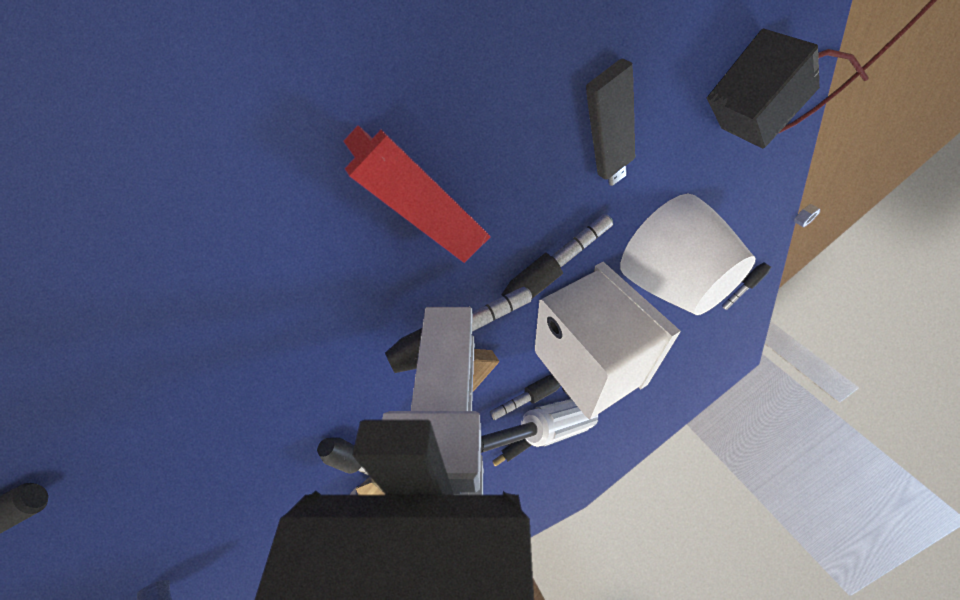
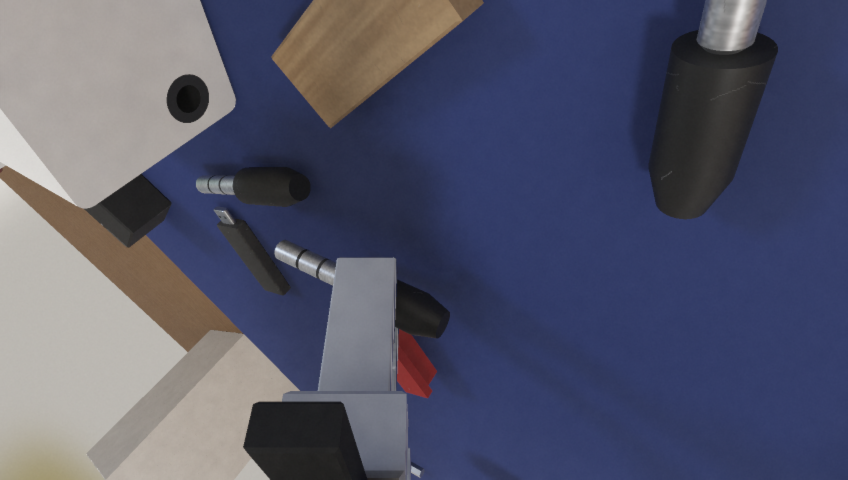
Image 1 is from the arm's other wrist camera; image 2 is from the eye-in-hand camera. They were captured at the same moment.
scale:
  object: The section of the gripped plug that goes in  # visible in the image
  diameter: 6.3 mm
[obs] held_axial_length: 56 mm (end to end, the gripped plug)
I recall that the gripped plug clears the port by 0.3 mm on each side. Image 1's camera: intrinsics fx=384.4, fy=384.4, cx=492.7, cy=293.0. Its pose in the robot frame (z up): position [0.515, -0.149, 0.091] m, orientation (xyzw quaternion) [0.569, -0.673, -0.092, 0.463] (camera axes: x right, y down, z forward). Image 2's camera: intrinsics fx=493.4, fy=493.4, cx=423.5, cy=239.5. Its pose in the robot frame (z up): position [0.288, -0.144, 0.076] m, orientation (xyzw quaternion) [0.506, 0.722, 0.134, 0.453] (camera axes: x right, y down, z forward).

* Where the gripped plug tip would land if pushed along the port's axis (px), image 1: (569,272)
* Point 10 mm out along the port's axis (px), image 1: (537,337)
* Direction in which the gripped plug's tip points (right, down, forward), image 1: [0.86, -0.42, 0.28]
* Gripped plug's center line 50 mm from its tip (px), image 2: (423,315)

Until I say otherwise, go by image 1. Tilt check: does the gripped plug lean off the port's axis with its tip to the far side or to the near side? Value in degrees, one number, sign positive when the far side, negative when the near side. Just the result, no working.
-1
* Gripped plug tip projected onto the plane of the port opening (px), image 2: (233,225)
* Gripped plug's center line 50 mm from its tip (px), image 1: (406,354)
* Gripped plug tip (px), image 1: (528,293)
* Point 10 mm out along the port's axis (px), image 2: (216,109)
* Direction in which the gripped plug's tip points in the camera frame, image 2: [-0.86, -0.35, 0.37]
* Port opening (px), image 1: (554,327)

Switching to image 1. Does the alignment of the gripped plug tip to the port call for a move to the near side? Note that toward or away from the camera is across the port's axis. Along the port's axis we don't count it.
No

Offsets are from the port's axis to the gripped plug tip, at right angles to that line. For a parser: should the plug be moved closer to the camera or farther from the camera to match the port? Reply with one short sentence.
It should be moved farther from the camera.
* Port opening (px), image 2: (188,99)

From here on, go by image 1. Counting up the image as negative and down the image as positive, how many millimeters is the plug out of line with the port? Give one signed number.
-18.0 mm

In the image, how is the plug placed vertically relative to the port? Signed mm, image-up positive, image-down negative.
+18.0 mm
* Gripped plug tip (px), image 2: (279,248)

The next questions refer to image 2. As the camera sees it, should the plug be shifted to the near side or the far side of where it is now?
the near side

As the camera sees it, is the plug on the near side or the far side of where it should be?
the far side
